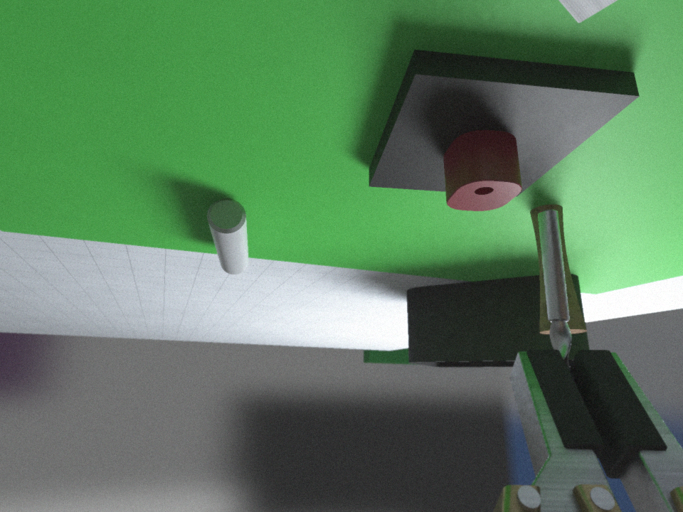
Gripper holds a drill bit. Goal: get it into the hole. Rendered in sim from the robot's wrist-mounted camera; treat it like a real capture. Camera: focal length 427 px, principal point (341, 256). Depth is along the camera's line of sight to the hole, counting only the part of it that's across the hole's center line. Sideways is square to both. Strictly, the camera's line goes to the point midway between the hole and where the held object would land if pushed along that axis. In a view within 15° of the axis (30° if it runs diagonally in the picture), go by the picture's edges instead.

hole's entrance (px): (484, 191)

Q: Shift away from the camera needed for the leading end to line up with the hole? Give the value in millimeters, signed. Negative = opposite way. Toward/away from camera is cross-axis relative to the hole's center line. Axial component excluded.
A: 14

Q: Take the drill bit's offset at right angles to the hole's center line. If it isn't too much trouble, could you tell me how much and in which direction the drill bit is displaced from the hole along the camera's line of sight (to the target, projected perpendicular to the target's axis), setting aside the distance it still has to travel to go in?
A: 14 mm toward the camera
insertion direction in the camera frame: [0.01, -0.96, 0.29]

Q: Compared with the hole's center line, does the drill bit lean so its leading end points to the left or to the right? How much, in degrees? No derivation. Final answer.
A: right, 1.4°
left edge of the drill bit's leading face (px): (539, 212)
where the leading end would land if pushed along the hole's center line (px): (540, 164)
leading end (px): (547, 211)
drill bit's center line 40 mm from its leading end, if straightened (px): (564, 337)

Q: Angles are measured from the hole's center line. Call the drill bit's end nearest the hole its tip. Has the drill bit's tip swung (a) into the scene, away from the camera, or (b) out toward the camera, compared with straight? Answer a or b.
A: b

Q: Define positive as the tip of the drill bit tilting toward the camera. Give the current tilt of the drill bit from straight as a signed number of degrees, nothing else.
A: 3.3
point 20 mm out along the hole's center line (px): (488, 240)
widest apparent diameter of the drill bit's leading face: 16 px
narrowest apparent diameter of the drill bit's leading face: 4 px

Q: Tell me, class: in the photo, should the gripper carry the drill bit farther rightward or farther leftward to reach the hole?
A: It should carry it farther leftward.
